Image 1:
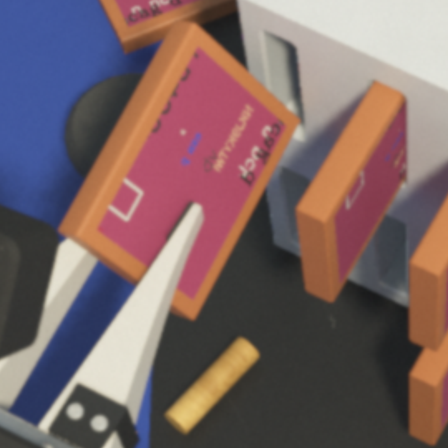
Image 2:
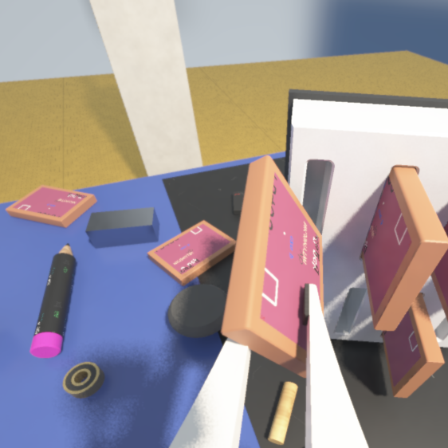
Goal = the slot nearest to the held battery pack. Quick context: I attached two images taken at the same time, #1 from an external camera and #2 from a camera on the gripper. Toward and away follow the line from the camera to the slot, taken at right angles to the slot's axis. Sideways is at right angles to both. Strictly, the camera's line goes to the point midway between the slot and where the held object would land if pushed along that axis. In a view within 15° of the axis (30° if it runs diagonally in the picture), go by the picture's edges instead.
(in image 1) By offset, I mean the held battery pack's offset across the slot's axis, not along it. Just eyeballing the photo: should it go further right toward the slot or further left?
It should go further right.
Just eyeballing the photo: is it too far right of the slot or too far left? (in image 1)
It's too far left.
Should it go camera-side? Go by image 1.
No.
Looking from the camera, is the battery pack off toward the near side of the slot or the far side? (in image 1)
Near side
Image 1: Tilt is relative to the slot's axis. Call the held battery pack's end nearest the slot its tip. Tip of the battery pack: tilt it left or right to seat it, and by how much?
Right by 4°
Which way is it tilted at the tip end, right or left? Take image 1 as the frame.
left
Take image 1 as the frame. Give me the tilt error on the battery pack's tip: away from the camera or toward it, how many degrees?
Toward the camera, 9°
